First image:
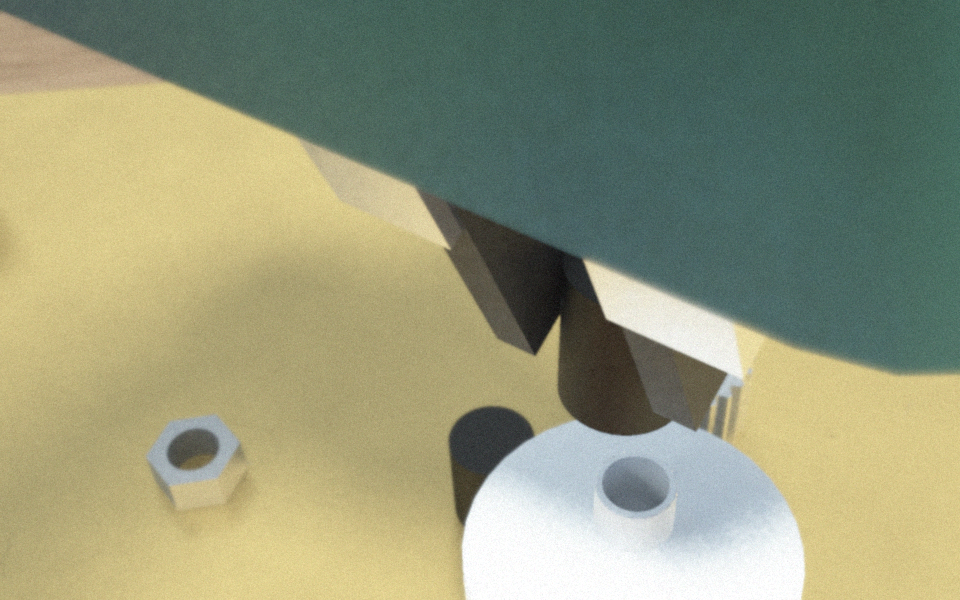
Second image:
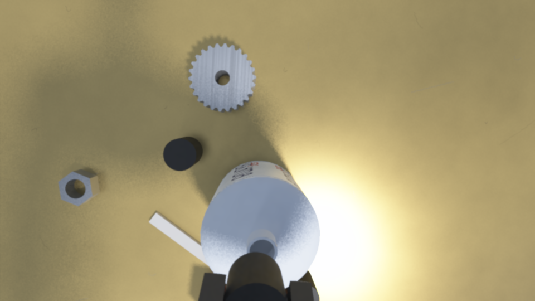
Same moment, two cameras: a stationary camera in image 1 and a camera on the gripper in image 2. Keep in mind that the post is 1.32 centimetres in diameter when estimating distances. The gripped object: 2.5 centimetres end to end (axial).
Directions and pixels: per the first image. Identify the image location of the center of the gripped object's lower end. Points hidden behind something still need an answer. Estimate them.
(621, 388)
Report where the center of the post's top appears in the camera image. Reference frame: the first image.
(635, 483)
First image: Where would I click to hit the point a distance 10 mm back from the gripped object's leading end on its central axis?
(625, 340)
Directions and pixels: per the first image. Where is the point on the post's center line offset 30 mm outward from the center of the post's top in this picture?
(644, 360)
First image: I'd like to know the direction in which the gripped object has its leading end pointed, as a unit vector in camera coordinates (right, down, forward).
[0.01, 0.73, 0.68]
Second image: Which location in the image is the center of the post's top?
(262, 251)
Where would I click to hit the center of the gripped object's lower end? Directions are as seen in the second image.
(254, 278)
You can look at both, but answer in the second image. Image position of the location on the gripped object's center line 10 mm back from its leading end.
(255, 291)
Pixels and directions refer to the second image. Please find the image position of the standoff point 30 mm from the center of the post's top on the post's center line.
(264, 289)
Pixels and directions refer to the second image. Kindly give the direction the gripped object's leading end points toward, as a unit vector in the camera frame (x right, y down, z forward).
[-0.05, -0.02, 1.00]
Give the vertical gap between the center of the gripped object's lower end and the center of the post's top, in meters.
0.022
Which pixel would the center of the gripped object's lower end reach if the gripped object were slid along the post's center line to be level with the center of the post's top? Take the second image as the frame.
(254, 252)
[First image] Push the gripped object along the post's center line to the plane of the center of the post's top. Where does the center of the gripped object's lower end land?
(616, 477)
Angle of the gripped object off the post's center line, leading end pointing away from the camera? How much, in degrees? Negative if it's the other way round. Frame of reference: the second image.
4
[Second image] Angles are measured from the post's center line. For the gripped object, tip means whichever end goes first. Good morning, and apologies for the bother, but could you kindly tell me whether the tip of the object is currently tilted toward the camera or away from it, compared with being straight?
Away
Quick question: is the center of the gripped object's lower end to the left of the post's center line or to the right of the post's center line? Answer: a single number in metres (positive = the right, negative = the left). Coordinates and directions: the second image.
-0.003
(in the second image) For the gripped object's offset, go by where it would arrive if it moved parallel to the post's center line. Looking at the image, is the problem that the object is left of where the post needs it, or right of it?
It's left of it.
